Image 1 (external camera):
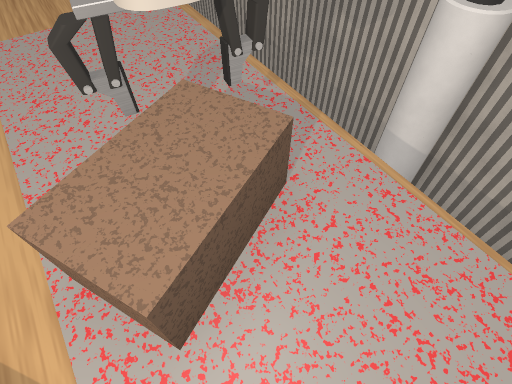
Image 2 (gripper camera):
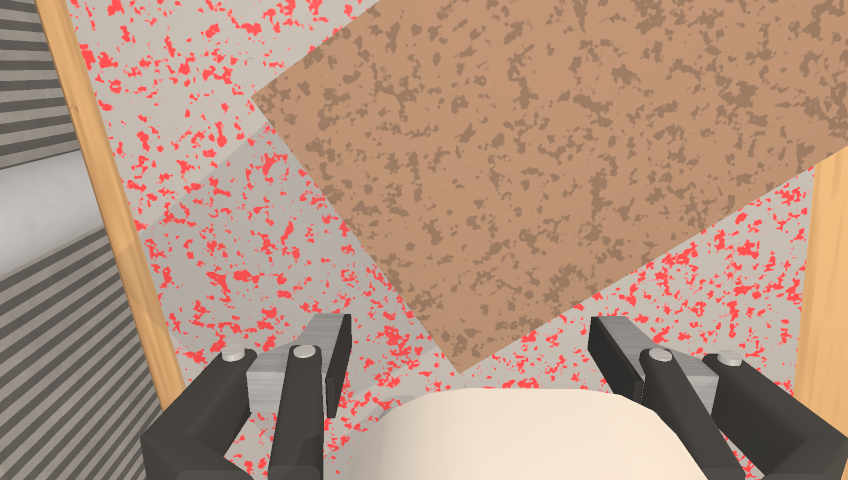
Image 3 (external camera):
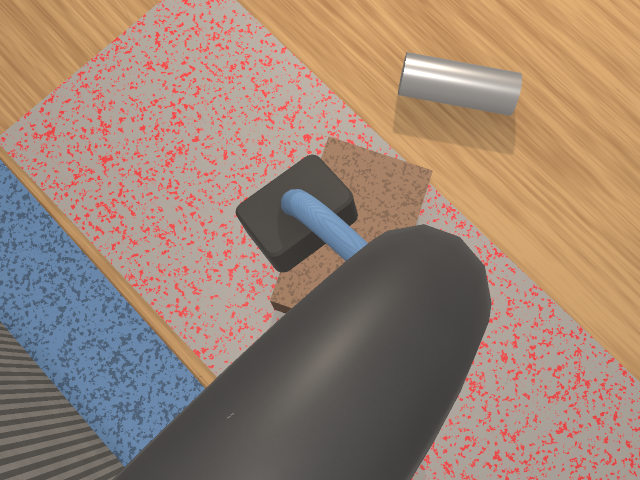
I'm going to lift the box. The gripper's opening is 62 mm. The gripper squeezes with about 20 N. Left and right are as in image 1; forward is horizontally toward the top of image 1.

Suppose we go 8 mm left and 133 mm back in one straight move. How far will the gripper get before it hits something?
About 18 mm
